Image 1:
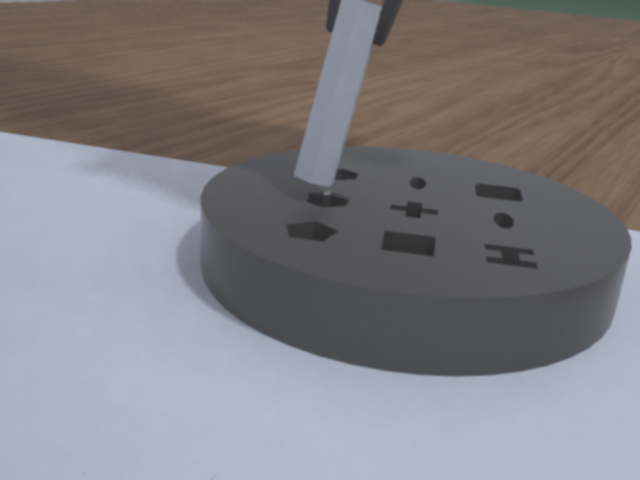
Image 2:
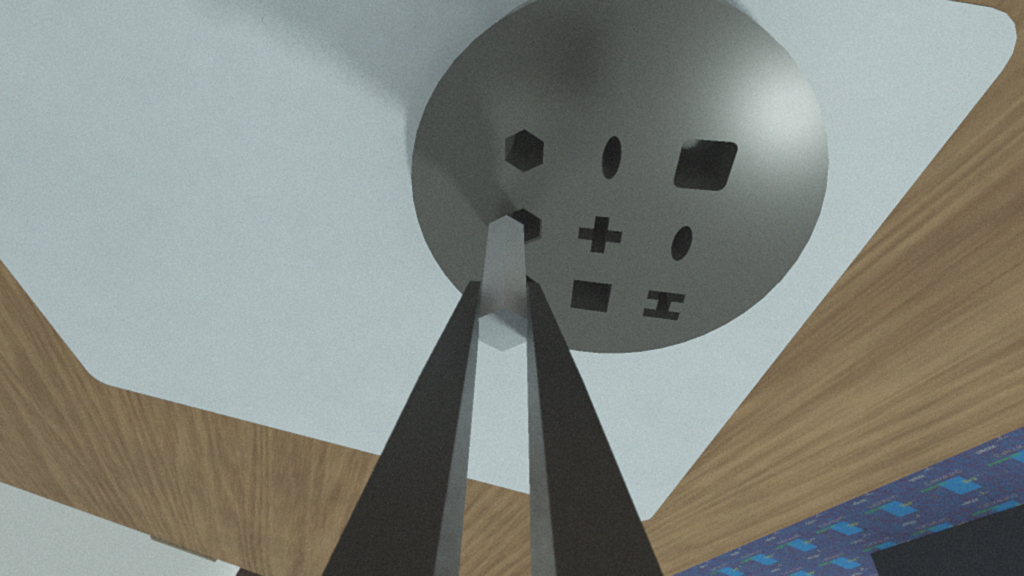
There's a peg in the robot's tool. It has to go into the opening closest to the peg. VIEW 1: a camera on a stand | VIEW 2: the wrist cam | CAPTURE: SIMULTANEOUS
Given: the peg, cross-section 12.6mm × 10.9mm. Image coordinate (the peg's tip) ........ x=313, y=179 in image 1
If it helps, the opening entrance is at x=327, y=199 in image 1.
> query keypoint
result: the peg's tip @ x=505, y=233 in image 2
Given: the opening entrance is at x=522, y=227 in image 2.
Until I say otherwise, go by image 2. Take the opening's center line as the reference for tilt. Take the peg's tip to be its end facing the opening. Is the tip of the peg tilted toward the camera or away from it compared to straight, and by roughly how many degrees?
Away from the camera, 10°
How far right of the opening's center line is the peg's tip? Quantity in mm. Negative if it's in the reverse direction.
-4.4
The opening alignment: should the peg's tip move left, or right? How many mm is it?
right, 4.4 mm
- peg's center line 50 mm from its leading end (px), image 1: x=362, y=4
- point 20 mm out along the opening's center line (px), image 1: x=331, y=132
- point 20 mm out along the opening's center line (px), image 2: x=510, y=262
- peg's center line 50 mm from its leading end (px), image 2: x=502, y=328
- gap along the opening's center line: 5.5 mm
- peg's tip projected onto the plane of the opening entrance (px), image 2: x=509, y=224
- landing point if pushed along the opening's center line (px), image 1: x=312, y=197
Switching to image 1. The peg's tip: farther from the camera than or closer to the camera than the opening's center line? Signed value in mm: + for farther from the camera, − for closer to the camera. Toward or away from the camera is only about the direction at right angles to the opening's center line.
+1.2
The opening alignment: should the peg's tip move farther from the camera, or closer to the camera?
closer
